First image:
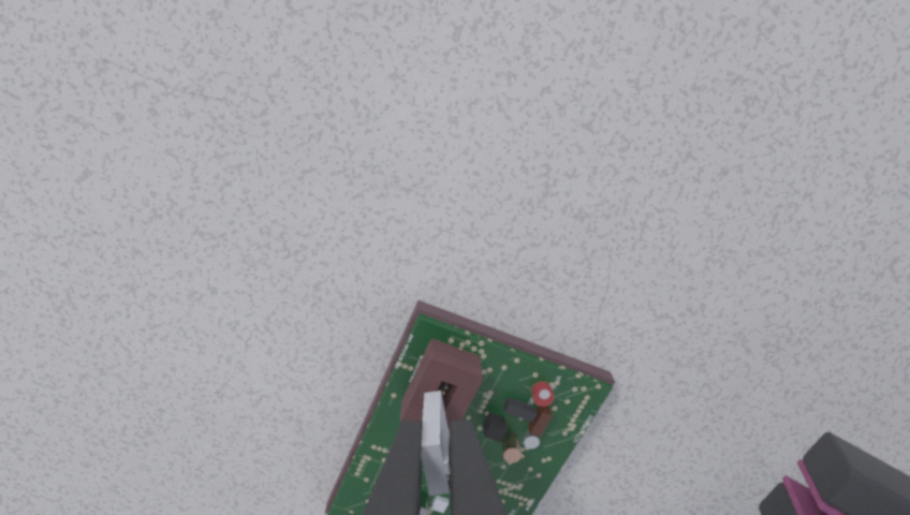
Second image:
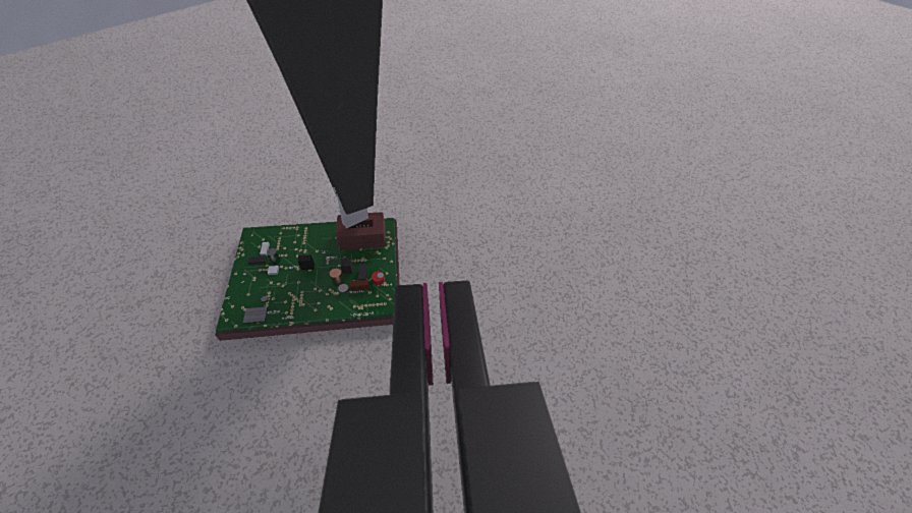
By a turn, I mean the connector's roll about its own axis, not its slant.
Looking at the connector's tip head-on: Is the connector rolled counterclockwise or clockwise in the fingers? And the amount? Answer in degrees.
Clockwise, 10 degrees
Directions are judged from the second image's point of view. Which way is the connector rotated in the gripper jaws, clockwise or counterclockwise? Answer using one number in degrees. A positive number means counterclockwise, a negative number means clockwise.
10
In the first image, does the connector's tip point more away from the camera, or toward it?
Away
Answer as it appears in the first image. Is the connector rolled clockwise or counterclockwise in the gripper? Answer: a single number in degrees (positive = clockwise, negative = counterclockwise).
-10
